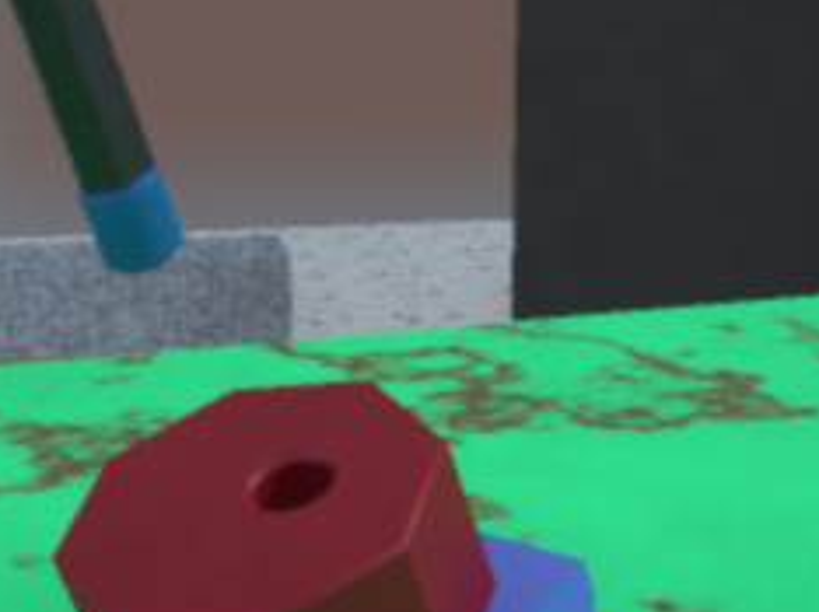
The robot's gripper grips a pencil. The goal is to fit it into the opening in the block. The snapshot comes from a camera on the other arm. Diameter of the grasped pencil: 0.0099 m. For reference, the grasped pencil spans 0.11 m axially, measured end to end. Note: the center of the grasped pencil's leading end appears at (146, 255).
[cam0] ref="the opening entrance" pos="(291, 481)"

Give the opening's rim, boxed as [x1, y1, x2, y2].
[250, 455, 331, 508]
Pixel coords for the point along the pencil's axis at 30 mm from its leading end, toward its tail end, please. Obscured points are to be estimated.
(60, 24)
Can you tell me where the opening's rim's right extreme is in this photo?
(330, 466)
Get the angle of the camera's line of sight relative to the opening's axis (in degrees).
56°
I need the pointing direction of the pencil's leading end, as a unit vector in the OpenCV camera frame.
[0.34, 0.82, 0.47]
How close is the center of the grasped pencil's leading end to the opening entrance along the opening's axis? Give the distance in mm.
38.5 mm
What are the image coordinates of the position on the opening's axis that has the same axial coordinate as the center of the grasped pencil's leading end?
(191, 227)
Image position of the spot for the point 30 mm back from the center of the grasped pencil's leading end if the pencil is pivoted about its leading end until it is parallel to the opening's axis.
(53, 30)
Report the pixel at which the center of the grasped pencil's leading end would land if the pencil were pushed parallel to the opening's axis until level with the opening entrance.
(249, 509)
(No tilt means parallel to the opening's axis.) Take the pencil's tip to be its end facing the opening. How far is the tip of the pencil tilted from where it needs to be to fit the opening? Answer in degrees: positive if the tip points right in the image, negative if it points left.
-2°
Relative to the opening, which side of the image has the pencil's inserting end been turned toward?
Left
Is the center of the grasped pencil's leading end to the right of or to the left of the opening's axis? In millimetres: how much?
Left, 6.1 mm
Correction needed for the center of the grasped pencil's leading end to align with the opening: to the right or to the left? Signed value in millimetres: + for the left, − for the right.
-6.1
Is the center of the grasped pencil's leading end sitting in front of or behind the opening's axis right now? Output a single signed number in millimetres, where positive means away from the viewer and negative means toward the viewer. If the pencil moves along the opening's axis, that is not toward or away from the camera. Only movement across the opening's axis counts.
-2.4
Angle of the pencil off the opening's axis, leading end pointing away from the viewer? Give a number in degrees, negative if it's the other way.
-2
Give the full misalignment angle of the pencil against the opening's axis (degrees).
2°
